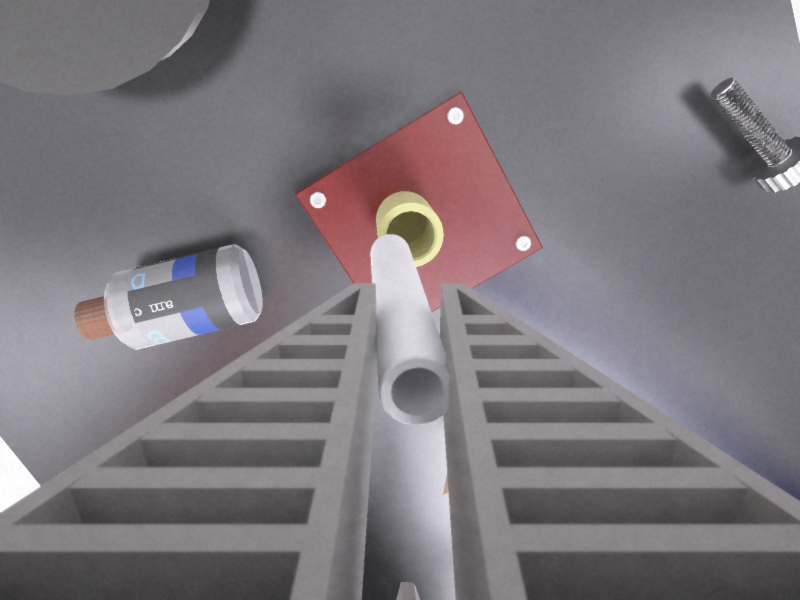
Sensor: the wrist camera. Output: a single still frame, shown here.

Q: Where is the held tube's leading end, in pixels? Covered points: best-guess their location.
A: (390, 253)
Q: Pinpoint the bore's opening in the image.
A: (410, 235)
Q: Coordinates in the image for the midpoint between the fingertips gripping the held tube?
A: (408, 319)
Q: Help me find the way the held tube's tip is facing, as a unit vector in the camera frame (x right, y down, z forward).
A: [-0.08, -0.30, 0.95]
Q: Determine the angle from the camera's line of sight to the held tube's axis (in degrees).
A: 14 degrees
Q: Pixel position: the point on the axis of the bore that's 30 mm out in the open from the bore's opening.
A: (420, 261)
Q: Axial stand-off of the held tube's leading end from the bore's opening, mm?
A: Unclear when looking along the axis: about 0 to 4 mm. A look from the side would help.
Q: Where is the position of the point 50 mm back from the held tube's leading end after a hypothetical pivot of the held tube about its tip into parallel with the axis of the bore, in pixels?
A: (401, 309)
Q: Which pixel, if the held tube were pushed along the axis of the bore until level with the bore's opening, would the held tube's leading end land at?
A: (390, 253)
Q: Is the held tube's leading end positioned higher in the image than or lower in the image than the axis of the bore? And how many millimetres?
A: lower, 5.2 mm
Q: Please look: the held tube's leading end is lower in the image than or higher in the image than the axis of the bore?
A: lower
